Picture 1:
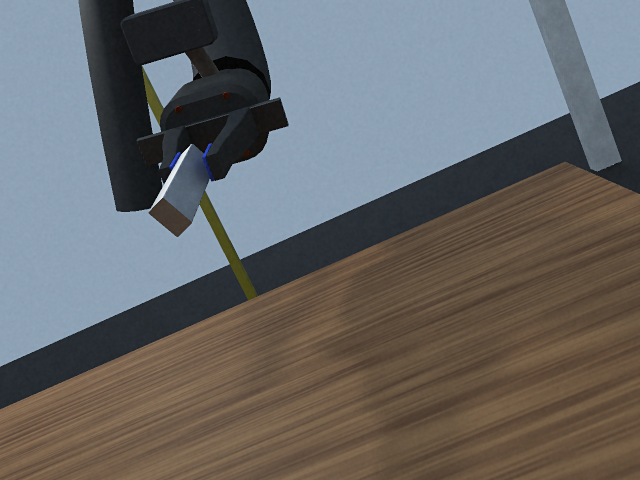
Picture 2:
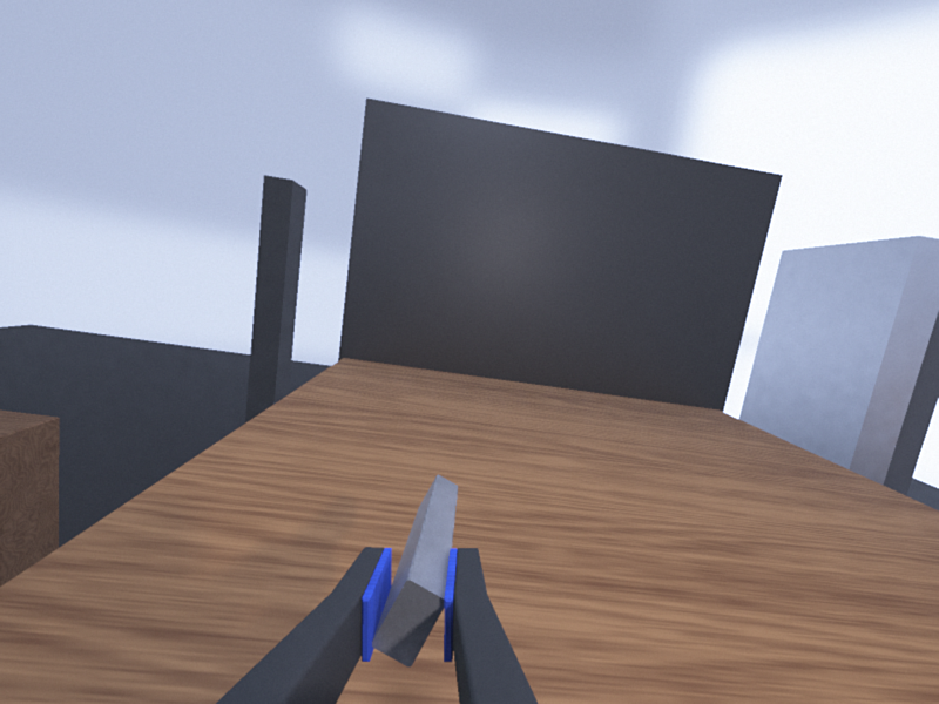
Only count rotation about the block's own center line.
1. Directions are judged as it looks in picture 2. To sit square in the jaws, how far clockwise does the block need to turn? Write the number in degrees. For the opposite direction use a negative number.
-29.0
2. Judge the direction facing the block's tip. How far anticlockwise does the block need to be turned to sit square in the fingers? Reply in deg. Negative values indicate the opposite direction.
-29.0
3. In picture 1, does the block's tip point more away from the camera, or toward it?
toward
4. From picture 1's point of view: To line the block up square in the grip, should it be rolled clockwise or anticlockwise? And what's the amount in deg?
clockwise, 29.0 deg
